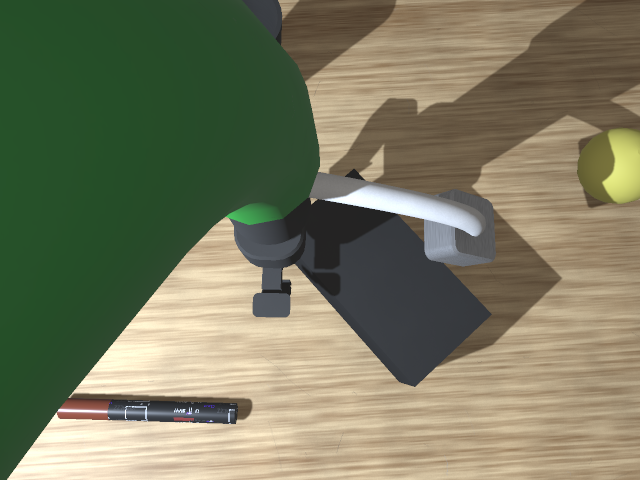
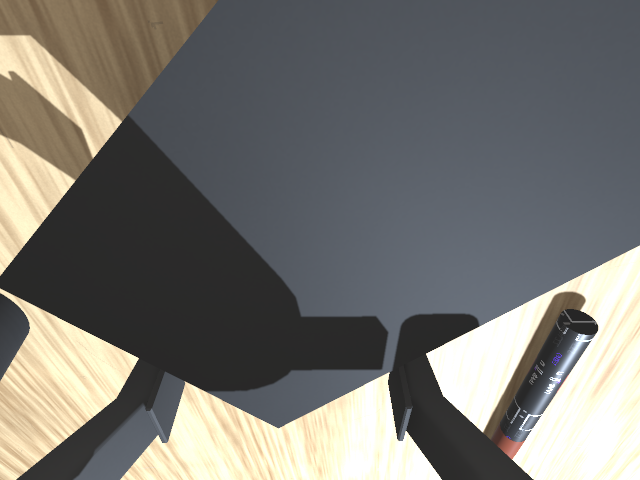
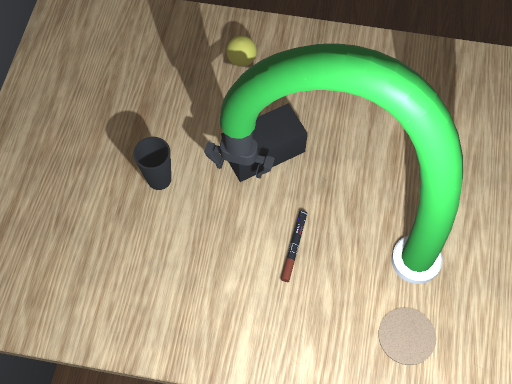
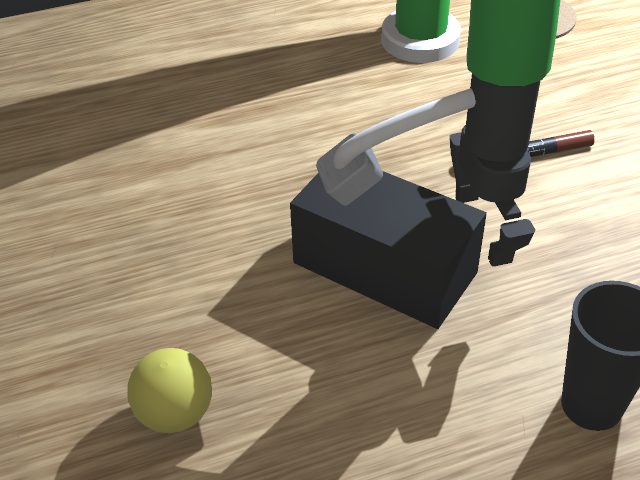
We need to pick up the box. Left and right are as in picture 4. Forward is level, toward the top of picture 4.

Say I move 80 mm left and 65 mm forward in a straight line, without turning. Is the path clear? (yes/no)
no
